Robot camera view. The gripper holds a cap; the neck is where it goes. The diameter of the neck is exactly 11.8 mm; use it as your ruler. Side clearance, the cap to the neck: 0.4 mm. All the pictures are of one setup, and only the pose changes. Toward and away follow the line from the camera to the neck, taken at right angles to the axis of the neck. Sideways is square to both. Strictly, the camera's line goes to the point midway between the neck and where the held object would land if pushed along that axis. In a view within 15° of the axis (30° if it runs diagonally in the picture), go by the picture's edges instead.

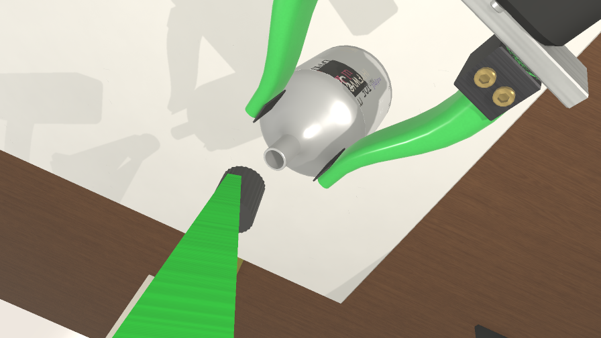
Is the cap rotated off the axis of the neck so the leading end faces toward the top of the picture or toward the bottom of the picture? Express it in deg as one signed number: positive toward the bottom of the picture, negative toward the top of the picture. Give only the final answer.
-16
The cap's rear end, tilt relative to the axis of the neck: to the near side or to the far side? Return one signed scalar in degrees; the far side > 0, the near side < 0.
-7

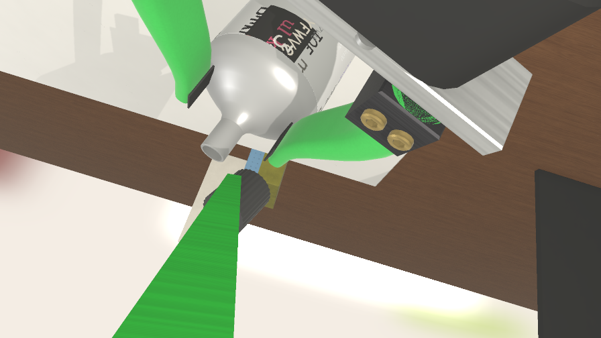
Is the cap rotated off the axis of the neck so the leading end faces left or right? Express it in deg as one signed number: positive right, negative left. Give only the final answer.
12
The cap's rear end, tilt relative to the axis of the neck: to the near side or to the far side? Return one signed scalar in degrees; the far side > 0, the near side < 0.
-22
